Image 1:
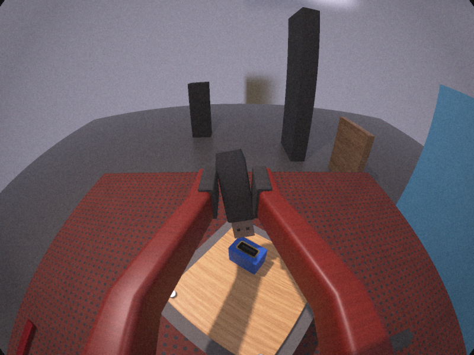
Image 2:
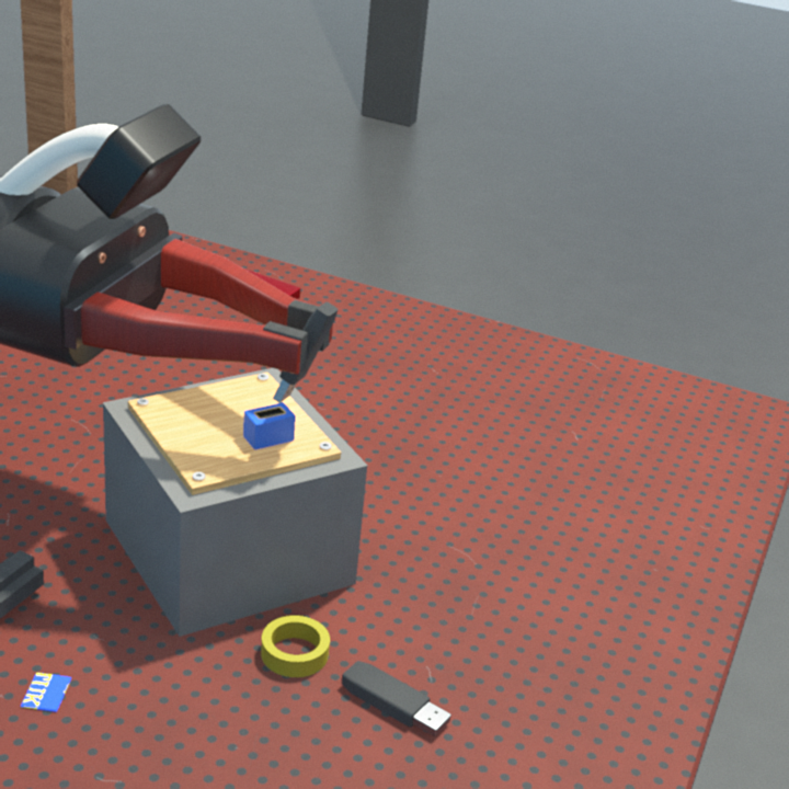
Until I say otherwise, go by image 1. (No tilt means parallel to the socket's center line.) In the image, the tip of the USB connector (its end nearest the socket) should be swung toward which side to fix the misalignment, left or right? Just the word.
left
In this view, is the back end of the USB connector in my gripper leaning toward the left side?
Yes
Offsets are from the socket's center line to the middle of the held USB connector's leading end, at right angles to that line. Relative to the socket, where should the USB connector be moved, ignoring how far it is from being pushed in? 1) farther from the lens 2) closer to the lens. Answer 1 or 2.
2
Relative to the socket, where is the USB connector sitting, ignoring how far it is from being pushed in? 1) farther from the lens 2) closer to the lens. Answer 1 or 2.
1
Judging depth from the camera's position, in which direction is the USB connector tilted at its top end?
Away from the camera's position
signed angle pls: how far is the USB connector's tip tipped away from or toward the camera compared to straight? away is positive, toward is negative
-18.3°
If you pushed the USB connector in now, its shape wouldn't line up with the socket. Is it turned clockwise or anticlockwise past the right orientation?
It's turned anticlockwise past it.
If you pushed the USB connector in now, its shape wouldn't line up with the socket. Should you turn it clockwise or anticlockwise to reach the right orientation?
Turn it clockwise.
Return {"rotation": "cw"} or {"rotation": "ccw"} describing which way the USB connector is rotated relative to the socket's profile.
{"rotation": "ccw"}
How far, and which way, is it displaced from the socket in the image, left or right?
2 mm left
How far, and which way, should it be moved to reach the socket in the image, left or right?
2 mm right
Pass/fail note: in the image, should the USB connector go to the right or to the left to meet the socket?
To the right
